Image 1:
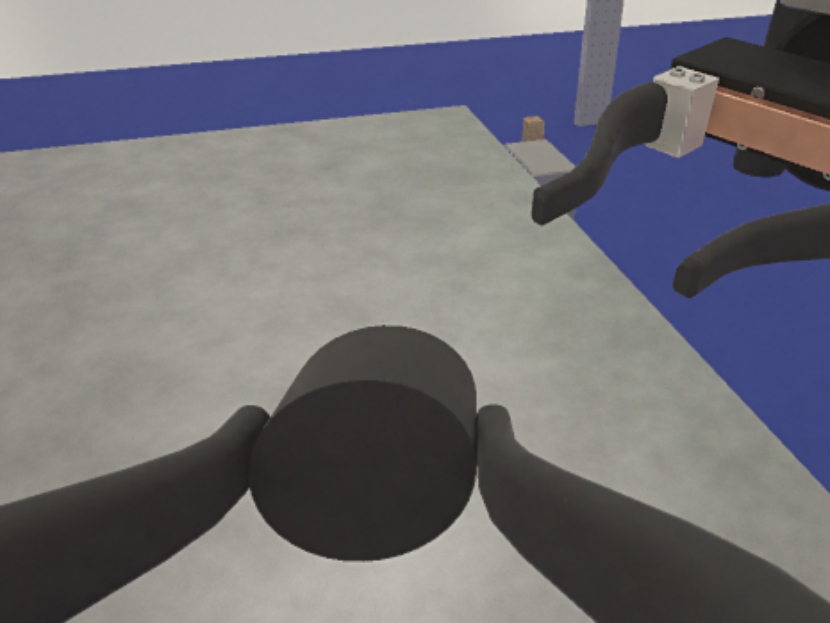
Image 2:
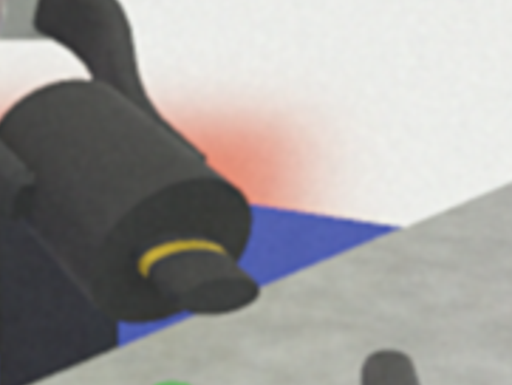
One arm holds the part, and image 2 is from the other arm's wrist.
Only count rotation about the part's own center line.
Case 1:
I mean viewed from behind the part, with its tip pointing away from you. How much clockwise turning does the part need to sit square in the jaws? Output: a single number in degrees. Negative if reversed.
11
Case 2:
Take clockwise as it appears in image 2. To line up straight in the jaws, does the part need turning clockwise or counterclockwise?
Counterclockwise
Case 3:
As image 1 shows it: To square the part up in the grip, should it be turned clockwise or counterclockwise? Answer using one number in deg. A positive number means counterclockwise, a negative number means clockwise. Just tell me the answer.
-11
